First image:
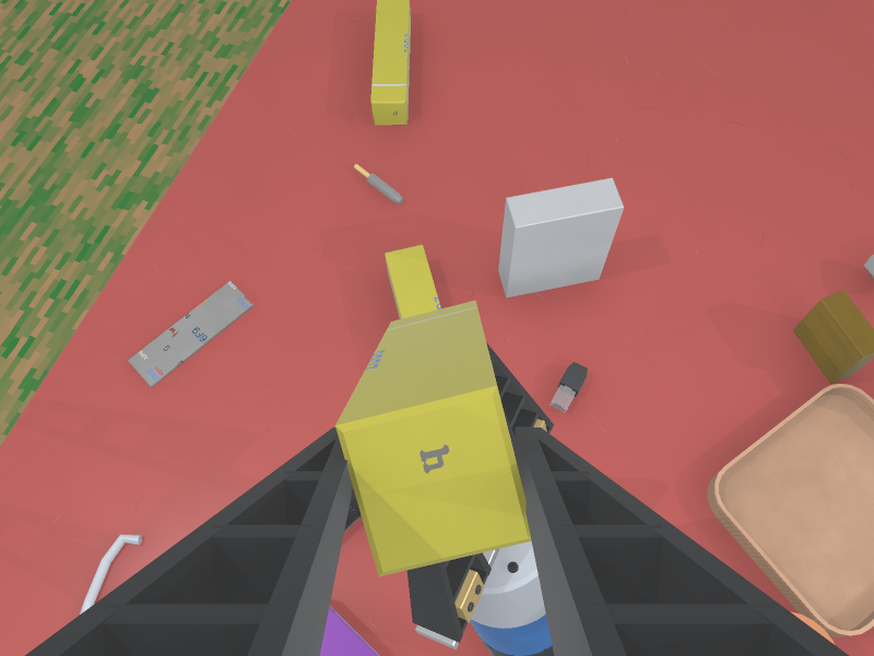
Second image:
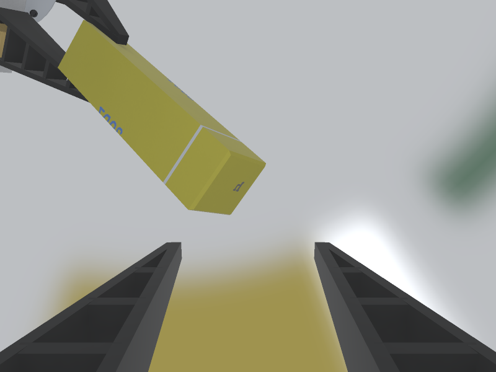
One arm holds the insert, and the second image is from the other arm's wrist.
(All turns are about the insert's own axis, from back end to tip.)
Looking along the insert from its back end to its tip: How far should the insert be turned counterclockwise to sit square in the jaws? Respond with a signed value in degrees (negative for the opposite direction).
-14
